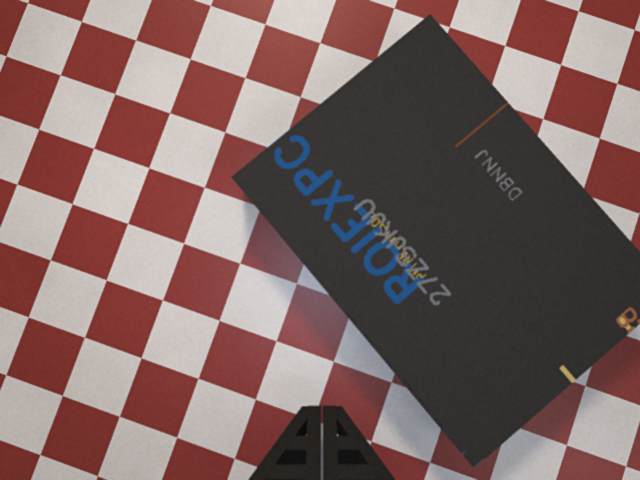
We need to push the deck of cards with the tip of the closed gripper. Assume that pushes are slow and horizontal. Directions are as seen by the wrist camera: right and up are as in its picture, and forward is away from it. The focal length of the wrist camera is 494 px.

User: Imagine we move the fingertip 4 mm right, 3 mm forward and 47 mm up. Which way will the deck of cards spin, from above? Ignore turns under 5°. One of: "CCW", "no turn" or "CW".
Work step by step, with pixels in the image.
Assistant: The push goes from (321, 412) to (336, 228).
In the image, it goes mostly up.
The center of mass is at (442, 237).
The push's line passes left of the center of mass.
Pushing up, left of the center of mass, turns it clockwise.
Answer: CW
